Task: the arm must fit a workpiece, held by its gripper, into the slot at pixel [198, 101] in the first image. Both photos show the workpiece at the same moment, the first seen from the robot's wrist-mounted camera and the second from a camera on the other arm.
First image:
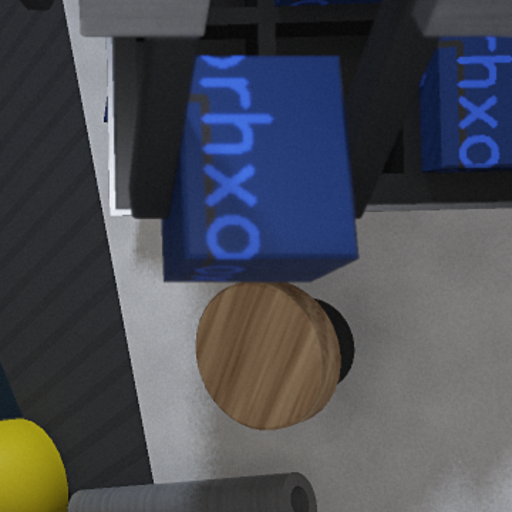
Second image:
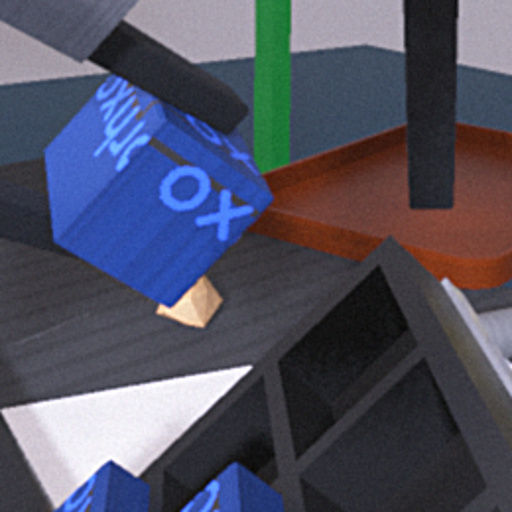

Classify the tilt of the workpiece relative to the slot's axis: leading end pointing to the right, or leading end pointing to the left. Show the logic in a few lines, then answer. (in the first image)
Leading end at x=230, y=193
20 mm back along its center line: x=256, y=164
If it were straight, that would be at x=250, y=189
The difference has a component of 6.2 px to the right
At about 5.72 px/mm, that's 6.2 / 5.72 = 1.1 mm
Its back end leans asin(1.1 / 20) = 3° that way, so its leading end points to the left
Answer: Left

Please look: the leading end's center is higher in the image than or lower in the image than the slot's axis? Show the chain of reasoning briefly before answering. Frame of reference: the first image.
Leading end at x=230, y=193, slot at x=198, y=101
Gap along the axis ≈ 32.1 mm
Pushed straight in, it lands at x=207, y=199
Its miss has a component of 97.7 px toward the bottom of the picture
Scale that way ≈ 4.13 px/mm
Offset = 97.7 / 4.13 = 23.7 mm
Answer: Lower

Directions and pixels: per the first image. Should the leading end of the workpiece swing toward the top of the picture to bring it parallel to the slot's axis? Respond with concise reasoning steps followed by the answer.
Leading end at x=230, y=193
20 mm back along its center line: x=256, y=164
If it were straight, that would be at x=250, y=189
The difference has a component of 25.3 px toward the top of the picture
At about 5.65 px/mm, that's 25.3 / 5.65 = 4.5 mm
Its back end leans asin(4.5 / 20) = 13° that way, so its leading end points toward the bottom of the picture
Answer: Yes
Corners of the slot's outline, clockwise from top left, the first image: x=135, y=27, x=258, y=23, x=261, y=176, x=138, y=178
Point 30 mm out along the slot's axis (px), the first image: x=217, y=78
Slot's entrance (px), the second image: x=341, y=353
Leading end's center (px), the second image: x=206, y=210
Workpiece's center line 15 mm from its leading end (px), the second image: x=147, y=169
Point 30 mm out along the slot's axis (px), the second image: x=225, y=254
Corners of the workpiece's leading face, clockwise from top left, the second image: x=234, y=126, x=273, y=201, x=174, y=306, x=150, y=218
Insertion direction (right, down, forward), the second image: [0.65, 0.65, 0.39]
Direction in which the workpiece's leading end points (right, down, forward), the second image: [0.62, 0.52, 0.58]
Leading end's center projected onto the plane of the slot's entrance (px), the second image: x=318, y=307

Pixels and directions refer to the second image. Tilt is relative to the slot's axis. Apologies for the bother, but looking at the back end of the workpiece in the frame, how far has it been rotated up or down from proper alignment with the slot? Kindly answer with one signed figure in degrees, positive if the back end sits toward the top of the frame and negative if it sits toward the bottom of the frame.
-6°
